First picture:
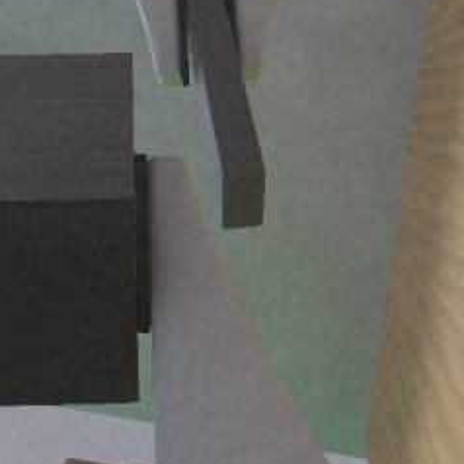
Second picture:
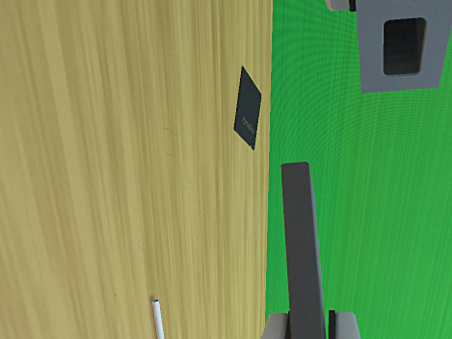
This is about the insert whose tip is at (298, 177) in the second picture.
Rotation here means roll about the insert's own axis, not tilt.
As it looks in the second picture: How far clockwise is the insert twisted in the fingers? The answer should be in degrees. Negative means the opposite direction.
-0.6
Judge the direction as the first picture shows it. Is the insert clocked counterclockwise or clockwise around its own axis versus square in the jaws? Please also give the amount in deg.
Clockwise, 0.6 degrees
